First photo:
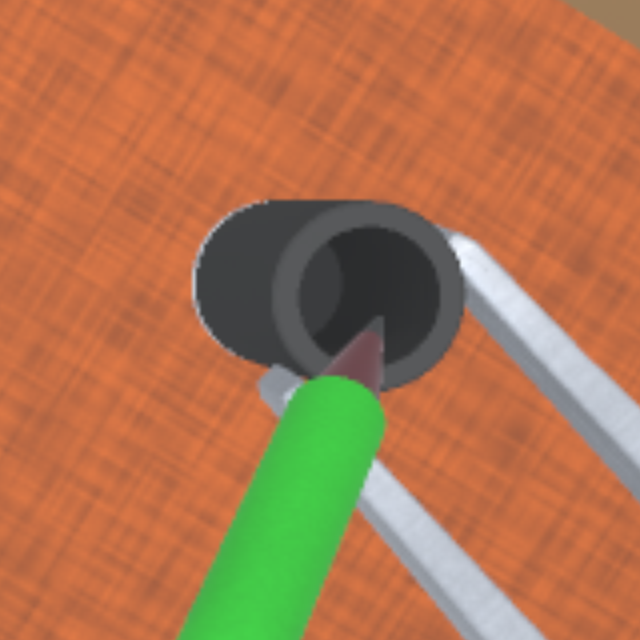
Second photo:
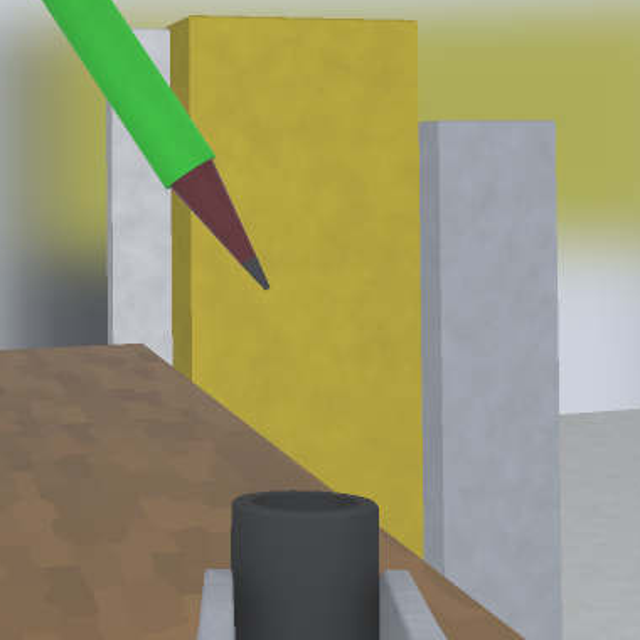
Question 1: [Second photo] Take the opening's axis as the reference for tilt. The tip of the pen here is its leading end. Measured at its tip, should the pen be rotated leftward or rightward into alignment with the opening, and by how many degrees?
Leftward, 34°
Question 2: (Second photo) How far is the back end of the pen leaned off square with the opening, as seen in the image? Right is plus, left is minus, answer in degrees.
-34°
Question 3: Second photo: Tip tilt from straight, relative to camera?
4° away from the camera.
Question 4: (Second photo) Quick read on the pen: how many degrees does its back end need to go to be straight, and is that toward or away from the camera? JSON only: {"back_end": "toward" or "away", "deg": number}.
{"back_end": "away", "deg": 4}
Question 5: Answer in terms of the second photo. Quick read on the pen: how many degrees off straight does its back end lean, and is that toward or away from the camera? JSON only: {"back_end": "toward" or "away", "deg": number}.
{"back_end": "toward", "deg": 4}
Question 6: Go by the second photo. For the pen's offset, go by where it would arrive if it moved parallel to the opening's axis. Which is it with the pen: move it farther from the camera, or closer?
Move it closer to the camera, 3 mm.
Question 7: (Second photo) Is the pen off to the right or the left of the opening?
It's off to the left.
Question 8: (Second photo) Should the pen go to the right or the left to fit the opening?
It should go to the right.
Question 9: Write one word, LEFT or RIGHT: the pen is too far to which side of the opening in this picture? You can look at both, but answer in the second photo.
LEFT
